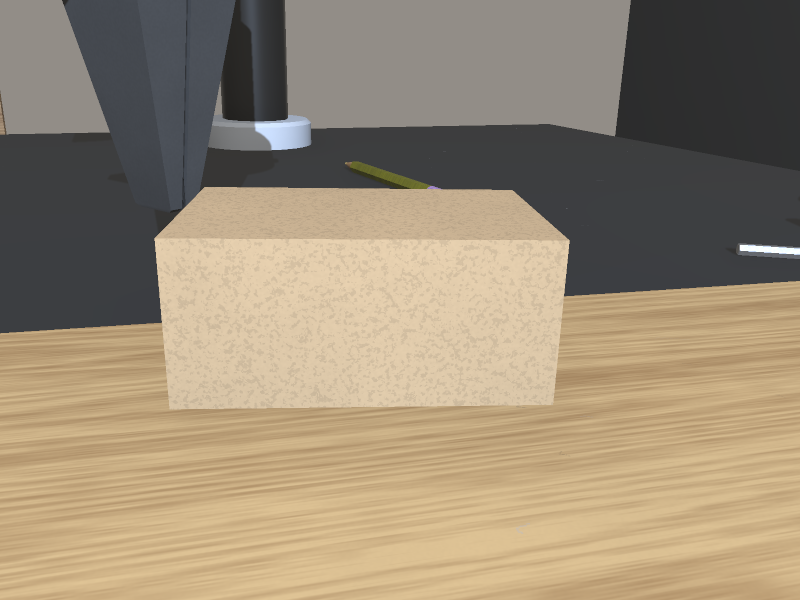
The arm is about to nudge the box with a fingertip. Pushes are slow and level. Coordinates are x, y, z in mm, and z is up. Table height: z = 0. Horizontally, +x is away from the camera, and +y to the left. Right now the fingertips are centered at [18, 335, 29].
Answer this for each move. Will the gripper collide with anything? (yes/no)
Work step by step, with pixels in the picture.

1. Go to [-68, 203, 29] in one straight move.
Path of the gripper's tip: [166, 207] to [678, 307]
Height above the table: 29 mm to 29 mm
After 16 mm, a finger hits the box at [205, 187].
Answer: yes
